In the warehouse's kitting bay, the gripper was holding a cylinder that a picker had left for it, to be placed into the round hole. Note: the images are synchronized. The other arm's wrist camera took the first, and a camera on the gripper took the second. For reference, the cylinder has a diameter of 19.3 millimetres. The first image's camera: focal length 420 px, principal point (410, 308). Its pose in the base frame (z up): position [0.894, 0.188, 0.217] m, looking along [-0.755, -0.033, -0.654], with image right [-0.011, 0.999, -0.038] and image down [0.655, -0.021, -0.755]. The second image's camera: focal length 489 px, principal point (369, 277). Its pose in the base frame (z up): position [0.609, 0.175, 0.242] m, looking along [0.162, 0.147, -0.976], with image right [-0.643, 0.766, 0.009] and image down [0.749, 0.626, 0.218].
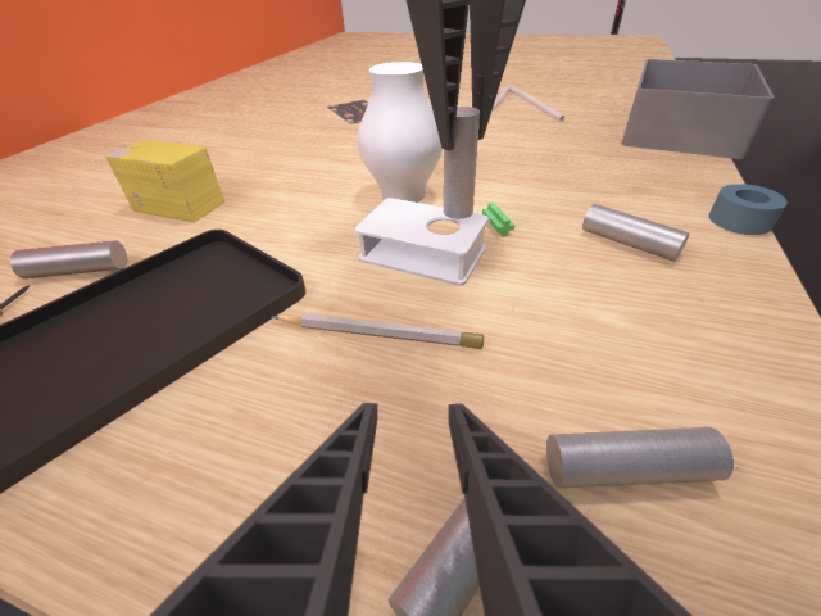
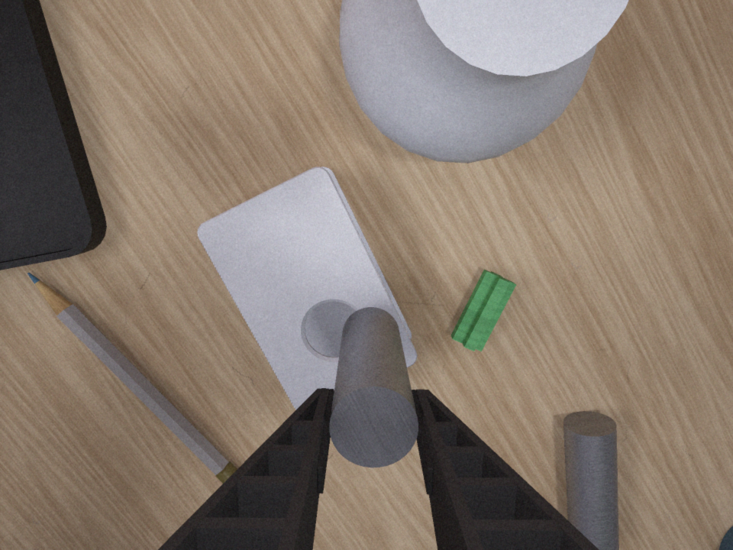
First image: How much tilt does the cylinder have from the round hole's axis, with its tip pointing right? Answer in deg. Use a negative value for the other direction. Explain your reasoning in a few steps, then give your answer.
Tip at (458, 211)
50 mm back along its center line: (461, 131)
If it were straight, that would be at (461, 131)
The difference has a component of 0.0 px left
At about 1.78 px/mm, that's 0.0 / 1.78 = 0.0 mm
Its tail end leans asin(0.0 / 50) = 0° that way
So: 0

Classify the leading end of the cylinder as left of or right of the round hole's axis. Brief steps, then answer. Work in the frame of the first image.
Tip at (458, 211), round hole at (443, 225)
Gap along the axis ≈ 4.8 mm
Pushed straight in, it lands at (457, 218)
Its miss has a component of 13.9 px right
Scale that way ≈ 1.56 px/mm
Offset = 13.9 / 1.56 = 8.9 mm
So: Right

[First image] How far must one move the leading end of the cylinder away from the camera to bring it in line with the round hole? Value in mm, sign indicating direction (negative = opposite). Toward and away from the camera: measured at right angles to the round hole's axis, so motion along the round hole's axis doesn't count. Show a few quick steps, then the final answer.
The first image: tip at (458, 211), round hole at (443, 225)
The second image: tip at (370, 334), round hole at (333, 331)
Let g be the gap along the axis, d the offset away from the first image's camera, and s the offset to the right in the first image
s ≈ 8.9 mm
In the first image it looks 8.7 mm out along the axis: 0.87 g + 0.5 d - 0.01 s = 8.7
In the second image it looks -1.1 mm out along the axis: 0.33 g - 0.79 d + 0.51 s = -1.1
Solving: g = 4.8 mm, d = 9.2 mm
So: -9.2
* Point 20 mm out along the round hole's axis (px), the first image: (444, 196)
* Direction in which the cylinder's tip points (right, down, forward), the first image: [0.04, 0.76, 0.65]
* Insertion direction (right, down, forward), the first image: [0.04, 0.76, 0.65]
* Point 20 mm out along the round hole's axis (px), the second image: (329, 352)
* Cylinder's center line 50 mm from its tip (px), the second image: (373, 404)
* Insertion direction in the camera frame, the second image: [-0.01, -0.22, 0.98]
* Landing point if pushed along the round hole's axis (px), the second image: (370, 329)
